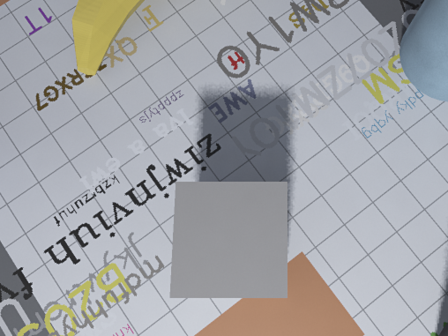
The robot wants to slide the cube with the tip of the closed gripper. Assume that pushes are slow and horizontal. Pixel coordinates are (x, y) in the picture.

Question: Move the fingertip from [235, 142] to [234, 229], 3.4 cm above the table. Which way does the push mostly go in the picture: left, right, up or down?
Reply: down

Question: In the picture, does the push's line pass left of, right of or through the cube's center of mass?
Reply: Through it

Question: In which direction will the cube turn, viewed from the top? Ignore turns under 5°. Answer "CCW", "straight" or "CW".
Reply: straight
